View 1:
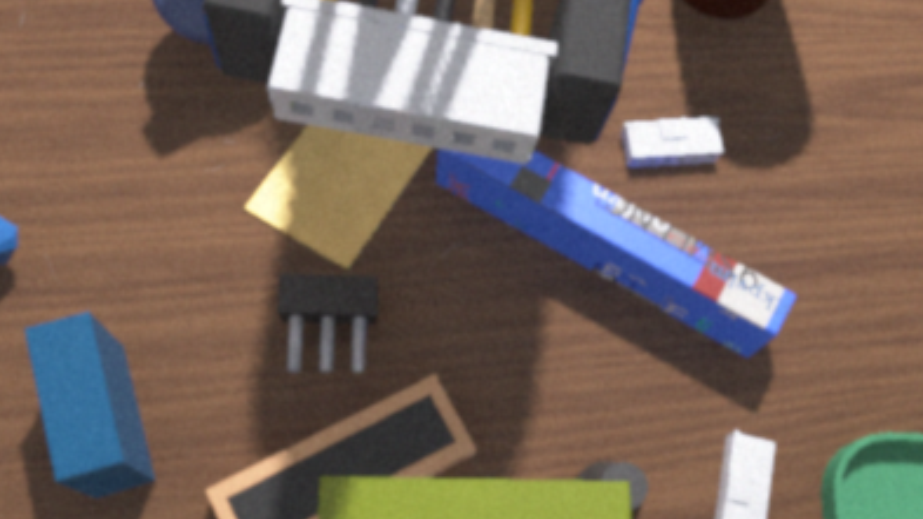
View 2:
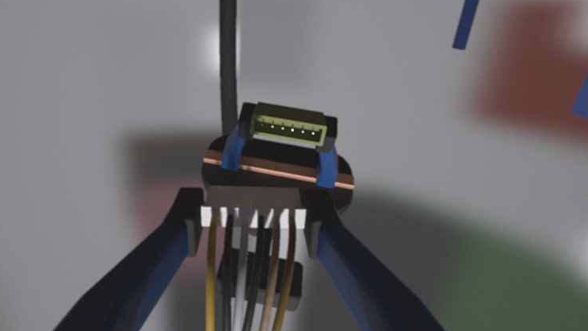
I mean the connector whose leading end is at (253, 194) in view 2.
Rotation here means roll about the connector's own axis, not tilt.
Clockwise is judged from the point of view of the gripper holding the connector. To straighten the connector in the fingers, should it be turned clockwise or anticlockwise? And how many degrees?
Anticlockwise, 1°

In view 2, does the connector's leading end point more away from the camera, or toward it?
Away
